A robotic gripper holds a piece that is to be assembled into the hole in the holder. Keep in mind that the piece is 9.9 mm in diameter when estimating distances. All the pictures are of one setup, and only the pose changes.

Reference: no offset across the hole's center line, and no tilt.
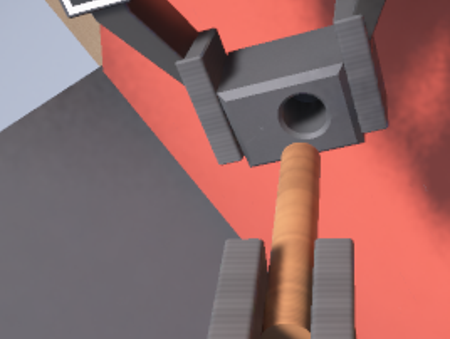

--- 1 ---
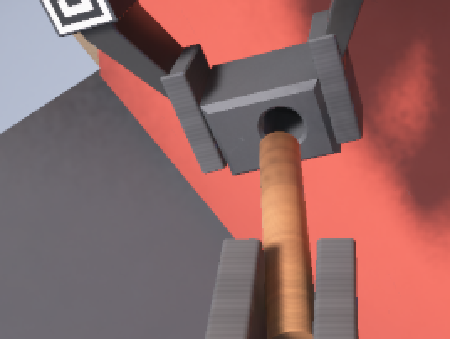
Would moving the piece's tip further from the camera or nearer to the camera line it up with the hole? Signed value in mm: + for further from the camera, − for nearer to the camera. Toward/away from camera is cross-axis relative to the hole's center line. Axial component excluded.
+11.8
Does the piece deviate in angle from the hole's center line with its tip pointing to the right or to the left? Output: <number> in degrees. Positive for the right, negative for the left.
-7
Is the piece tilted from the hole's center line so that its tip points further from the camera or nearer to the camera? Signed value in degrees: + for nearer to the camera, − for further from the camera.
+4
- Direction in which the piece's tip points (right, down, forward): [-0.11, -0.78, 0.62]

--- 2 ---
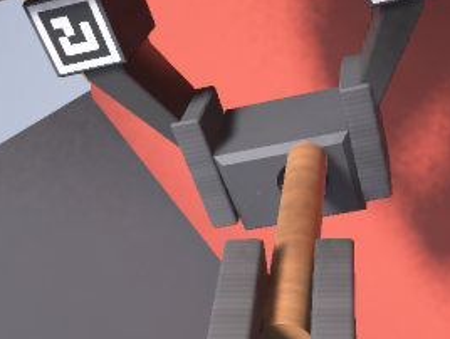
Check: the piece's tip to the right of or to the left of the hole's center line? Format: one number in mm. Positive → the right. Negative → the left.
+0.2
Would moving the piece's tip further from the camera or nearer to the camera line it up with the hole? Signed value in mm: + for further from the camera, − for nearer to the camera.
+7.7
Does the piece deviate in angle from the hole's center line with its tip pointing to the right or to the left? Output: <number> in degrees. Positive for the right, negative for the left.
+2
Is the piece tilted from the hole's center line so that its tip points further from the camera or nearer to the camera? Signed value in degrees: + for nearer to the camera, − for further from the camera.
+2
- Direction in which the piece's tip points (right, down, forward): [0.04, -0.72, 0.69]

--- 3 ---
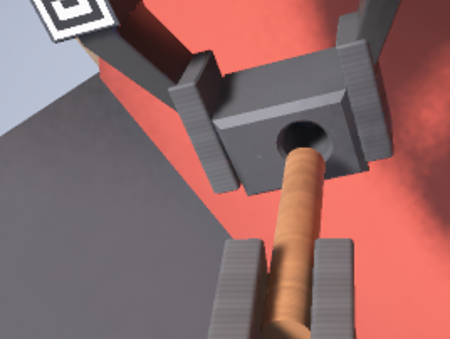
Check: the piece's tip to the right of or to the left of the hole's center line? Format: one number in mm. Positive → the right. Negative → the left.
+0.4
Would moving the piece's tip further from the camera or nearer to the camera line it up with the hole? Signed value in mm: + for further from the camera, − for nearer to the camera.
-1.8
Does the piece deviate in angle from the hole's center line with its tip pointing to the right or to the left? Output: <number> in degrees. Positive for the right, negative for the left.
+1
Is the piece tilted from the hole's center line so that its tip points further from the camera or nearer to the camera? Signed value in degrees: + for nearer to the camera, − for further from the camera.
-2
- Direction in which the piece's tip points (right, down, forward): [0.02, -0.69, 0.72]

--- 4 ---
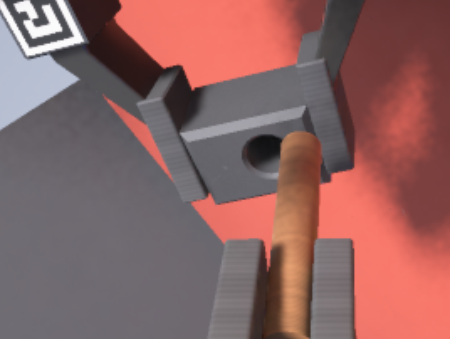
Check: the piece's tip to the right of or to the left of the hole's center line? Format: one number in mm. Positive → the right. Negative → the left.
+8.0
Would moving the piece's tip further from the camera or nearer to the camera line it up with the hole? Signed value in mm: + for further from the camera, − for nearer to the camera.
+11.4
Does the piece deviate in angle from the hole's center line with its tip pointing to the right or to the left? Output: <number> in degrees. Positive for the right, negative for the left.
0
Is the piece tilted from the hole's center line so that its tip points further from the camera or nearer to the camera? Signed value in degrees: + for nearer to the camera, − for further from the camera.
+5
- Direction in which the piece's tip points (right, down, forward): [0.01, -0.78, 0.62]

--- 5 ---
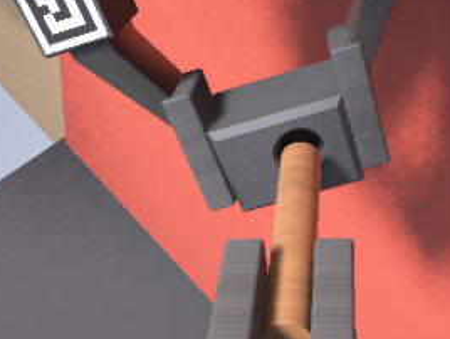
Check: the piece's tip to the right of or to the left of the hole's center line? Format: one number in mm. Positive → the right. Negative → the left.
-0.2
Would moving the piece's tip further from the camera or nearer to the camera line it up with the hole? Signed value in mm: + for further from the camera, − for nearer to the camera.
+0.5
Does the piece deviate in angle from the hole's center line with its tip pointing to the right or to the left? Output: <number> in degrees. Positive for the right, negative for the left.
+5
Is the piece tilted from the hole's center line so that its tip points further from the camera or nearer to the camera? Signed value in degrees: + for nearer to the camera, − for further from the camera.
+6
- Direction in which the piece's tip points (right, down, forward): [0.00, -0.72, 0.69]
